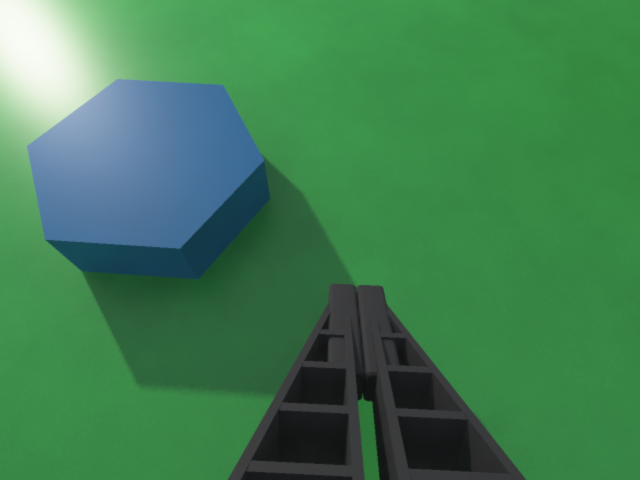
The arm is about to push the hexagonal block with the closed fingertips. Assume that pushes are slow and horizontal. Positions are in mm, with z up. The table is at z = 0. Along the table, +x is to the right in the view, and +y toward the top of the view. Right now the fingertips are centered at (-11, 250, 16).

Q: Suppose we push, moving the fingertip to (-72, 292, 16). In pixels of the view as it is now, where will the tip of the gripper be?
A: (177, 181)

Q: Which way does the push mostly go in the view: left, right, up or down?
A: left

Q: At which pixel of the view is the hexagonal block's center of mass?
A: (155, 173)

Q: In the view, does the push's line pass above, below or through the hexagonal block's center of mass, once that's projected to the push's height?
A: Through it

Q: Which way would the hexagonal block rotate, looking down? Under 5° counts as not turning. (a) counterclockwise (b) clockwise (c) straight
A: c

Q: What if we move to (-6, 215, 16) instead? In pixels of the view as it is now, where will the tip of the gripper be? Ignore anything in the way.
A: (378, 421)

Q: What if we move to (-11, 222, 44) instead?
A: (371, 367)

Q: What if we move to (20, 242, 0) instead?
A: (446, 335)
